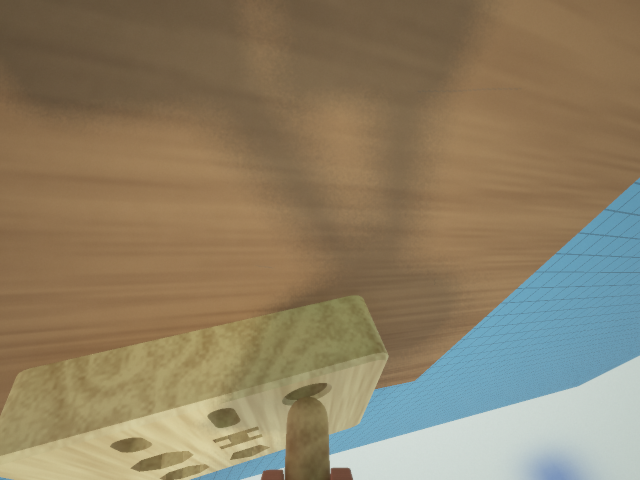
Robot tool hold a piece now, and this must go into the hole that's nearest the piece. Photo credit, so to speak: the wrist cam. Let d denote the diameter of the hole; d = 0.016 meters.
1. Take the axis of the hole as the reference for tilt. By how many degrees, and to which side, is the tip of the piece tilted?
14° to the right

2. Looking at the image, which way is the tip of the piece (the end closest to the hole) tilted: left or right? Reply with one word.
right

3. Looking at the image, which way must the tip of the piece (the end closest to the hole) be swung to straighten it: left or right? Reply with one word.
left

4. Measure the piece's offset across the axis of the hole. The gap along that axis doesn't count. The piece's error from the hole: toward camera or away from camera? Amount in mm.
Away from camera, 1.7 mm.
